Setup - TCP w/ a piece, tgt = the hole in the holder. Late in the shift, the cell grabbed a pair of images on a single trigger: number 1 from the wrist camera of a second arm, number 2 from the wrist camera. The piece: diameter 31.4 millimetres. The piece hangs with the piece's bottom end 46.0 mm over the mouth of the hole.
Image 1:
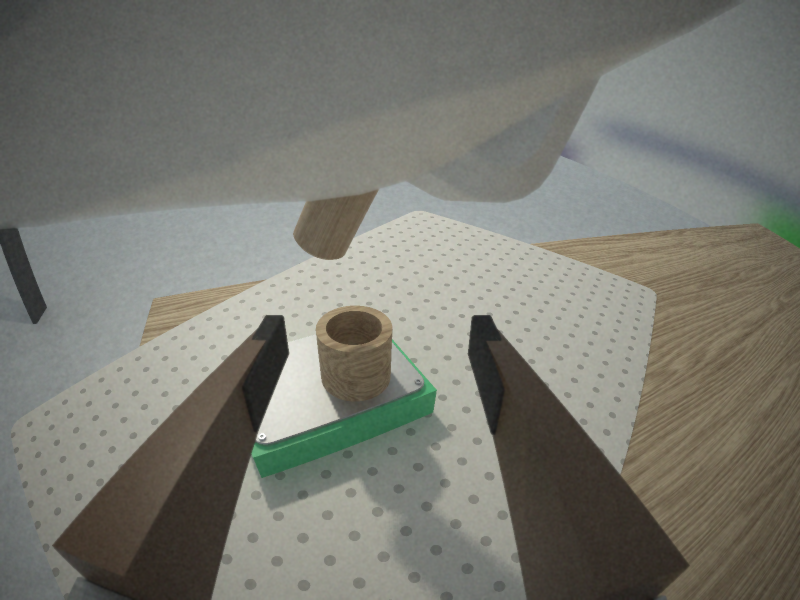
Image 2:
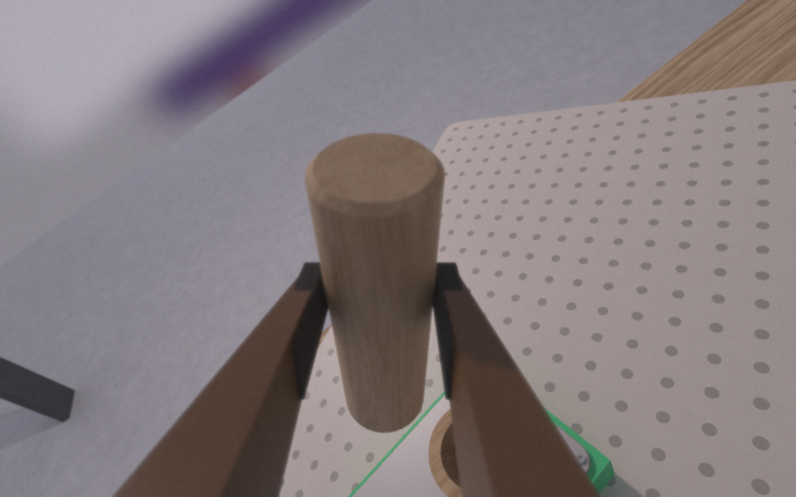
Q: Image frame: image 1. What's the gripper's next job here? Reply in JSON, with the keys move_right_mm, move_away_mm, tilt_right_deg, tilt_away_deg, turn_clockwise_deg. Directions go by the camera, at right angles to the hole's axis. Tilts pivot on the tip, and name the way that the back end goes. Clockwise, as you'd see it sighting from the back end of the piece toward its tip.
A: {"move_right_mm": 17.7, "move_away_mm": -16.1, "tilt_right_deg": -24, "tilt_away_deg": 7, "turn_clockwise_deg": 0}
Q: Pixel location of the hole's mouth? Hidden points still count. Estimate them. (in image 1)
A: (354, 326)
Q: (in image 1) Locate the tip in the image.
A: (318, 244)
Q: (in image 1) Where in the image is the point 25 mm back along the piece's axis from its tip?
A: (336, 206)
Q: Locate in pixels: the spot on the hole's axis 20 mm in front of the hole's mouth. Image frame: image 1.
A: (353, 298)
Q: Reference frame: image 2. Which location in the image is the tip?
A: (385, 395)
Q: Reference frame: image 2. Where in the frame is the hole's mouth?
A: (475, 449)
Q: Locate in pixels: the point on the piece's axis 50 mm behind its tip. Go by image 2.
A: (381, 322)
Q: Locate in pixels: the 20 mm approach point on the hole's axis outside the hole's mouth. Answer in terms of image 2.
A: (460, 433)
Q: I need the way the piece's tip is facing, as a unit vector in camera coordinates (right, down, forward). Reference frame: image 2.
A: [0.00, 0.72, 0.70]
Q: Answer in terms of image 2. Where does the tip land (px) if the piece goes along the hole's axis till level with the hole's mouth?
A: (428, 434)
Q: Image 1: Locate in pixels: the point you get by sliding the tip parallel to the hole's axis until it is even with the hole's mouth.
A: (323, 312)
